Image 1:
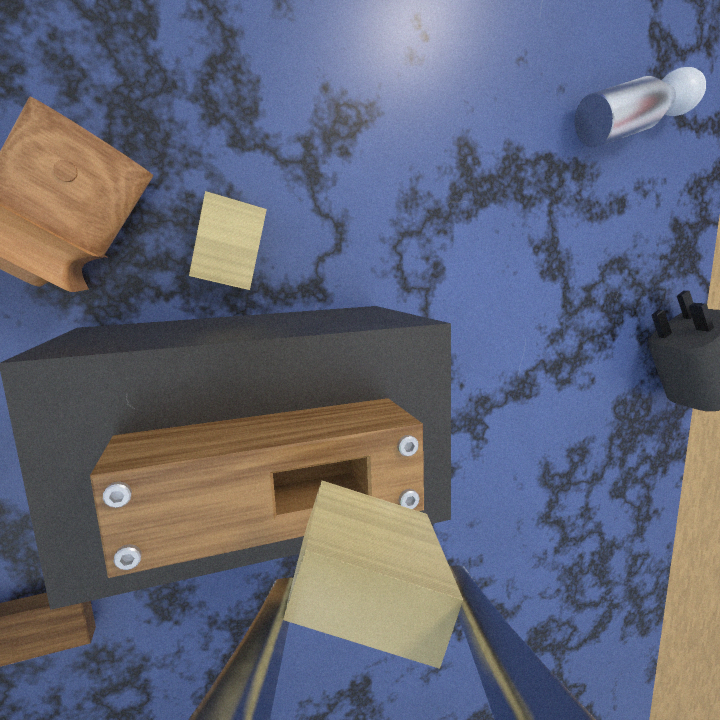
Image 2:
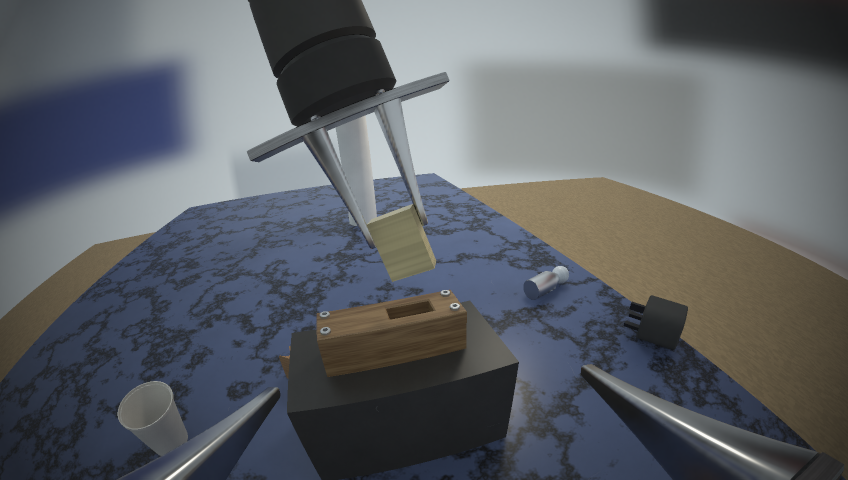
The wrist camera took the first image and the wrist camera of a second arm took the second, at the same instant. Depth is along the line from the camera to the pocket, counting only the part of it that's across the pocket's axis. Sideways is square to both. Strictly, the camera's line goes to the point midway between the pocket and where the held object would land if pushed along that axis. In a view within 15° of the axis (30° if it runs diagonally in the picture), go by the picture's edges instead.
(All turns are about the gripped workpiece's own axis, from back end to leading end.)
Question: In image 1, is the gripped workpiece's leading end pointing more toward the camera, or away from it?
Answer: Away
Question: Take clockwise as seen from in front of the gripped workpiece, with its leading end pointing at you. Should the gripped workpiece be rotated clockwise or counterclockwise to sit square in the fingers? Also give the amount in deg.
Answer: Clockwise, 22°
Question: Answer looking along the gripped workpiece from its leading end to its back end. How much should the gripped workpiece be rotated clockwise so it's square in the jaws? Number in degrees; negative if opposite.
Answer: 22
